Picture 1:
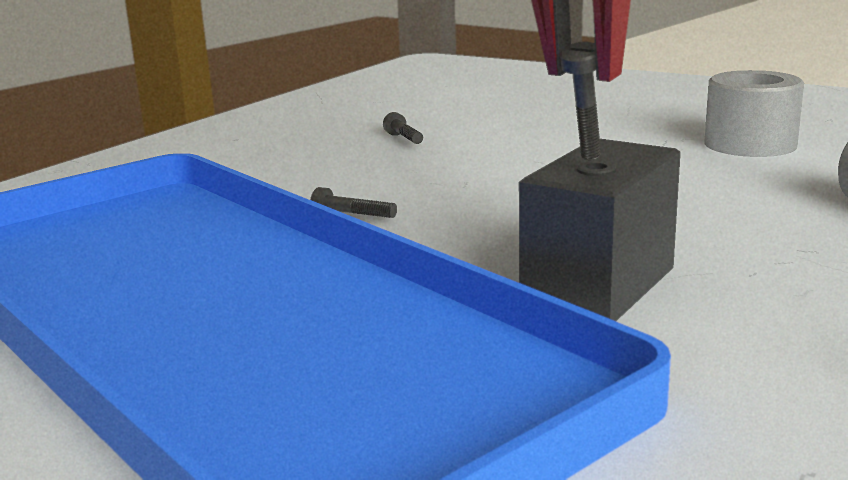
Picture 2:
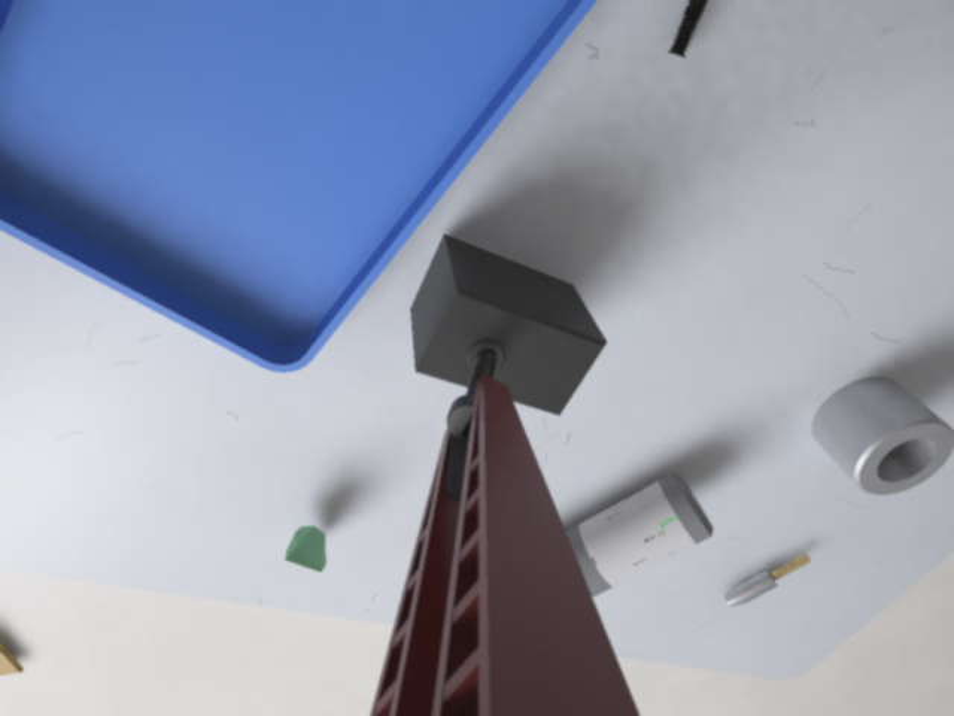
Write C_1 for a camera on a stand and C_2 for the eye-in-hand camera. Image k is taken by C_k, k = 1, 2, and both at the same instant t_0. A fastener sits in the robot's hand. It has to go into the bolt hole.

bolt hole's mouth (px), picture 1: (596, 166)
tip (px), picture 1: (591, 155)
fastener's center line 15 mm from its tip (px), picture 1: (585, 101)
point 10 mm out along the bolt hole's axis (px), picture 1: (597, 126)
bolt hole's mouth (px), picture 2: (486, 358)
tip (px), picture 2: (486, 359)
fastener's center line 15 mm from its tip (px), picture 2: (478, 391)
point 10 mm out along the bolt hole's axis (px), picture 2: (492, 381)
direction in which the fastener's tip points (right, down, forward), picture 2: [0.14, -0.45, 0.88]
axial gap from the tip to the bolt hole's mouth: 3 mm
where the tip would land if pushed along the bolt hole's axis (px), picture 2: (484, 353)
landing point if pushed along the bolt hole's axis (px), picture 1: (590, 166)
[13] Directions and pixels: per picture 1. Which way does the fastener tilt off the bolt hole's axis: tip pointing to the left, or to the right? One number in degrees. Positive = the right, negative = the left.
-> 6.1
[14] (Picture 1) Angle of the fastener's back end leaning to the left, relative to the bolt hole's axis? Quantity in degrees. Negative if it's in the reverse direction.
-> 6.1
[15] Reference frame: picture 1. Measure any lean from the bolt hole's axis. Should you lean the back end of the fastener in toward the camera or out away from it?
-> away
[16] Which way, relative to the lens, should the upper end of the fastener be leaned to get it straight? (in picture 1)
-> Away from the lens
